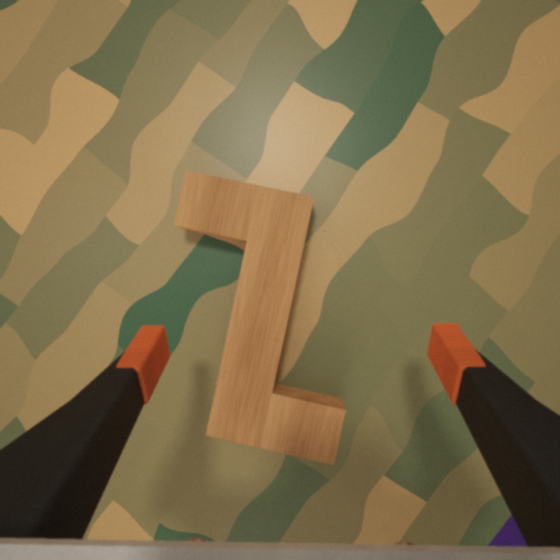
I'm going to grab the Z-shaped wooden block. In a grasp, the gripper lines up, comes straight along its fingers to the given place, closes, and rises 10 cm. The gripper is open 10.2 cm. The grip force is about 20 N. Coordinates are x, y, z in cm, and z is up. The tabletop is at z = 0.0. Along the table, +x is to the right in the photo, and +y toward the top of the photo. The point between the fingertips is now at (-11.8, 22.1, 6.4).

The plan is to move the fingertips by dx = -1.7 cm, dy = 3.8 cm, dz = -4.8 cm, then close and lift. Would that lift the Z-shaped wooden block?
Yes
